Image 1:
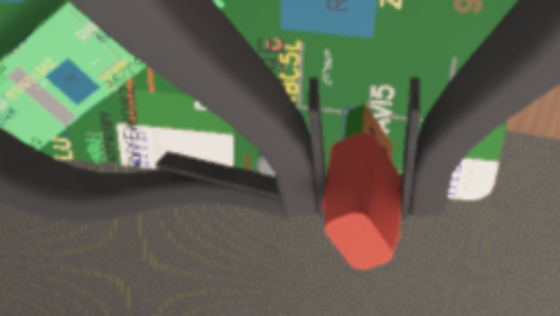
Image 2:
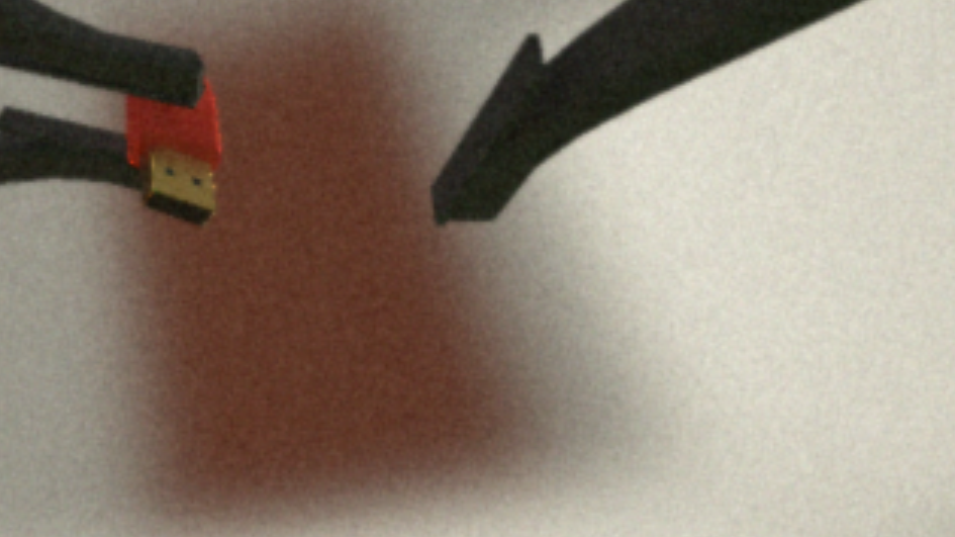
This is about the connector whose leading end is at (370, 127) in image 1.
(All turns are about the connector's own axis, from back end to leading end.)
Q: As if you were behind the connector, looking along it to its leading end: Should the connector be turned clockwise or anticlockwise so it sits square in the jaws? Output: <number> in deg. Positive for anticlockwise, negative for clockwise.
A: -29
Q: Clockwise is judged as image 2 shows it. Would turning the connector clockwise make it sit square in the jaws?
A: No
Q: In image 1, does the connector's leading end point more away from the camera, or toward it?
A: Away
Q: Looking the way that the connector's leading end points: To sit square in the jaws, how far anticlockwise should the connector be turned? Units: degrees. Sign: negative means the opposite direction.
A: -29
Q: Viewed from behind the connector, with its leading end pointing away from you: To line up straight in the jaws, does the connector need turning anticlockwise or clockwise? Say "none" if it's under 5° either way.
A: Clockwise
